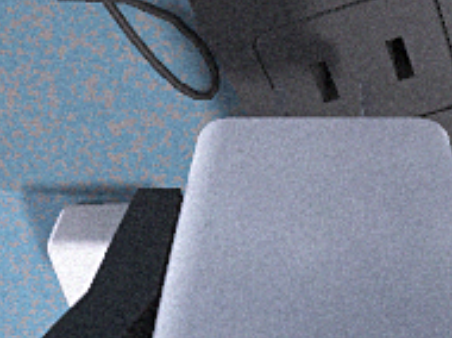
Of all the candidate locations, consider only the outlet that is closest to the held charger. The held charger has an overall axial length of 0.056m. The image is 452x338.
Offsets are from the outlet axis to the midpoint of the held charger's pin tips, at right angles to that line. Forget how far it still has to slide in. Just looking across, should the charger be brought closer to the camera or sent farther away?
closer

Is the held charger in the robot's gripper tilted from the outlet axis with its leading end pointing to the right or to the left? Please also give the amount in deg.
0.0°

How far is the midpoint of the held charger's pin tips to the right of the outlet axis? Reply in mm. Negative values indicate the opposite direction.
-6

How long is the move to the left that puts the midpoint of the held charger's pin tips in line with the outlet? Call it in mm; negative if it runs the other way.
-6

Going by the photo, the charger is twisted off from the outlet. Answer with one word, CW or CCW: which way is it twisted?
CW

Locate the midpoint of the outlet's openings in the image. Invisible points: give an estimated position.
(362, 70)

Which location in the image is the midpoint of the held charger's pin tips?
(323, 98)

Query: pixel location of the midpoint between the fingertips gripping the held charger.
(323, 242)

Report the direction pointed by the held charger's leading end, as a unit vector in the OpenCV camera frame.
[0.00, -0.70, 0.72]

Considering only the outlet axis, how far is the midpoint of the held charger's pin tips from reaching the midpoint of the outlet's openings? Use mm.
7 mm

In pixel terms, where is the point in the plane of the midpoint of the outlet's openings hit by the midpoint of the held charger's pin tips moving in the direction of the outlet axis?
(323, 77)

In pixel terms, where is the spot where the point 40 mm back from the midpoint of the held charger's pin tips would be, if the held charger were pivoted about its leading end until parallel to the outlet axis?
(323, 296)
